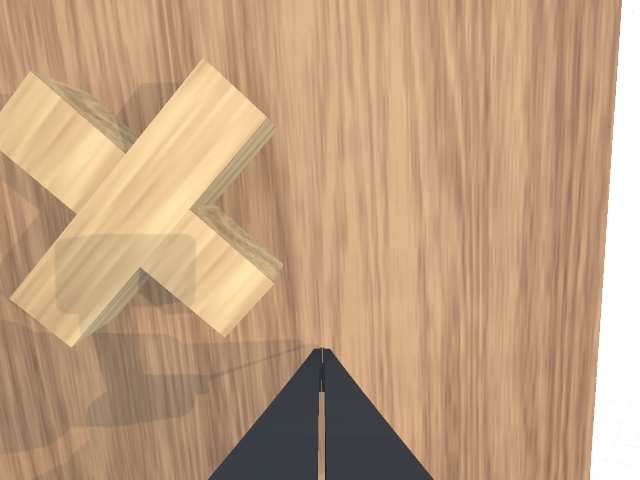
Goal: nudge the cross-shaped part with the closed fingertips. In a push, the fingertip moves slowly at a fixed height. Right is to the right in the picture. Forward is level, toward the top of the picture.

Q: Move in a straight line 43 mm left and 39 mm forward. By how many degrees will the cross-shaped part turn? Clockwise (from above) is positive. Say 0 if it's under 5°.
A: 0

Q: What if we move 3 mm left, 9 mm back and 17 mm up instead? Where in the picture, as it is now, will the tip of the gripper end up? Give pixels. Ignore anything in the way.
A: (315, 391)

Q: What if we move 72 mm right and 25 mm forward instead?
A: (489, 298)

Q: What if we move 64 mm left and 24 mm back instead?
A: (180, 399)

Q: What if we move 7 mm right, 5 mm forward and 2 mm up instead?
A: (338, 342)

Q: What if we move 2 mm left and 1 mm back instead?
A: (317, 352)
